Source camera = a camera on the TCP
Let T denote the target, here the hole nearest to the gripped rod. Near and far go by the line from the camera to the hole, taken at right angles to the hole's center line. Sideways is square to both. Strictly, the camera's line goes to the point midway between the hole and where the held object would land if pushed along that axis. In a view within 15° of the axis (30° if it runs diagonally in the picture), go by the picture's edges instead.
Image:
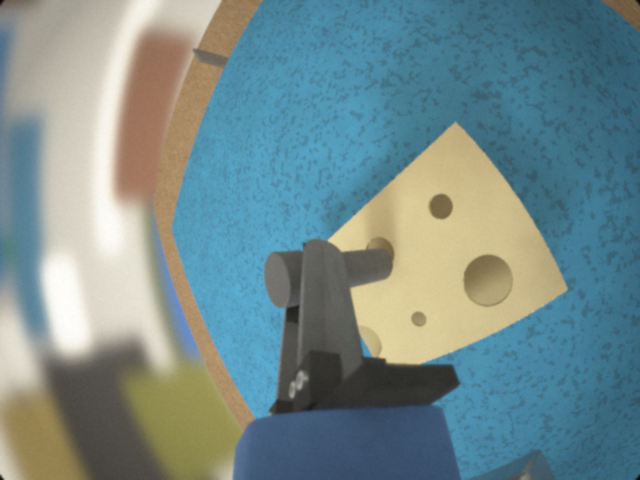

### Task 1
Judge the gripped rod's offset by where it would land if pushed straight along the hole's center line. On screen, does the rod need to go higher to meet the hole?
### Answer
Yes
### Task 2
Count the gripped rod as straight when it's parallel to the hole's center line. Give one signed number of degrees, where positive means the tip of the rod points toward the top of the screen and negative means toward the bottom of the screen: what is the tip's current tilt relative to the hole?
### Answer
-8
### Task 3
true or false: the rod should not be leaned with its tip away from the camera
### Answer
false
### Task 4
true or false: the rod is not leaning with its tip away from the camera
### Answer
true
